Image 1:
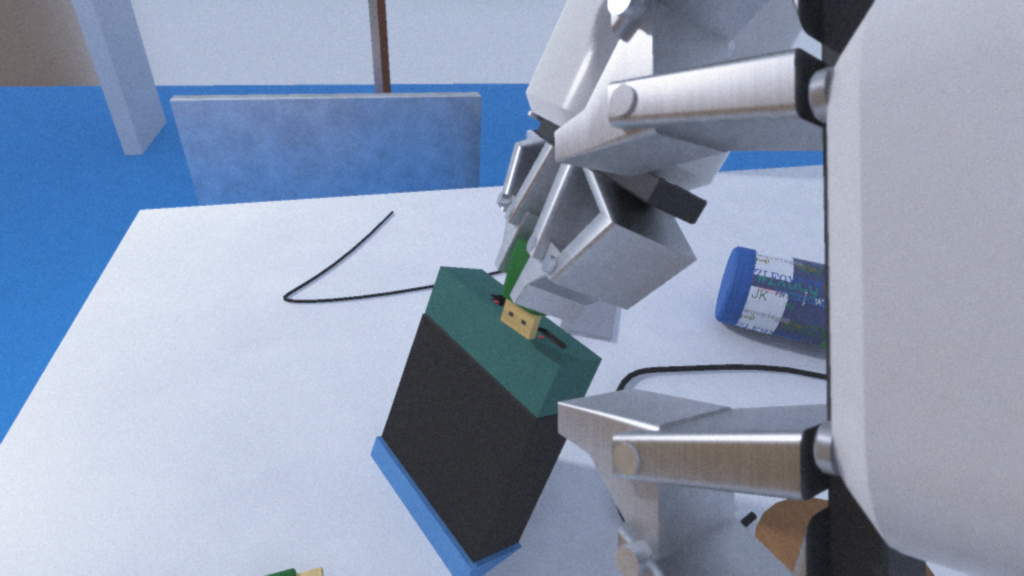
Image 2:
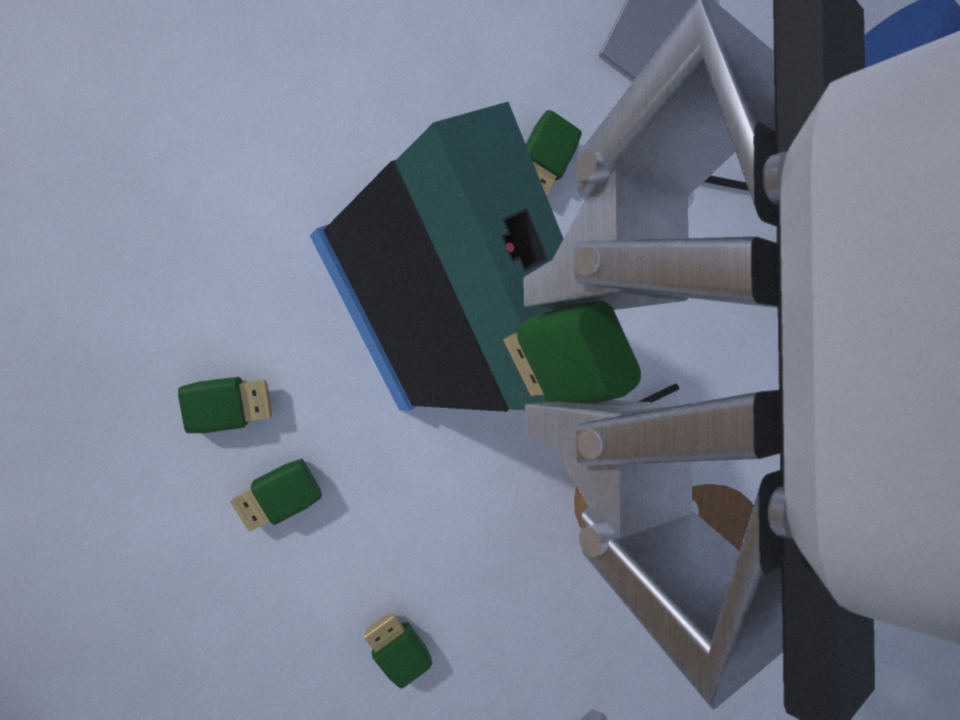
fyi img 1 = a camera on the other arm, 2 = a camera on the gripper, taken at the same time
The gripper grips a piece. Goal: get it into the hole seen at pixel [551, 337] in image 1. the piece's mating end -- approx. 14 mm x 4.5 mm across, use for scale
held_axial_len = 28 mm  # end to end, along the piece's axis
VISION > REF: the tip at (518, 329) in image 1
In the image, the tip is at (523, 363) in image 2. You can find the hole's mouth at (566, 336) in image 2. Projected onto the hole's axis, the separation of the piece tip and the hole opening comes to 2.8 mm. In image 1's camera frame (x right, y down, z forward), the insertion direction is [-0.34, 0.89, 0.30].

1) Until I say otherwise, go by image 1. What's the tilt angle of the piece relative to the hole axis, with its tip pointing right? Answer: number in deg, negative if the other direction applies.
5
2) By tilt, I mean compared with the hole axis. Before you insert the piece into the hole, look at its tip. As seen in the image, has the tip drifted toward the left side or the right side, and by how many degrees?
The right side, 5 degrees
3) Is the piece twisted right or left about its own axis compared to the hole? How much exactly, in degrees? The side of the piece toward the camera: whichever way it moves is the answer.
0°
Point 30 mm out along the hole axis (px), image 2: (670, 322)
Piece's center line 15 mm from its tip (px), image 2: (564, 356)
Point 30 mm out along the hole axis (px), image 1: (584, 258)
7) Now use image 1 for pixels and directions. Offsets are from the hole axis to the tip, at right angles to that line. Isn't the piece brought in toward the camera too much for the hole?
Yes
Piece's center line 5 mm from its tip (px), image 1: (522, 315)
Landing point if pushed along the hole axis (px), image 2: (516, 363)
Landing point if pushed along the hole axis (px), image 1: (515, 337)
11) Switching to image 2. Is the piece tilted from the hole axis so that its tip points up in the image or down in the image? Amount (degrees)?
3° down
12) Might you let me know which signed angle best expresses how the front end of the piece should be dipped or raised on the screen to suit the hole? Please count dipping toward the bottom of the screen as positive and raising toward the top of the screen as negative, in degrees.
-3°
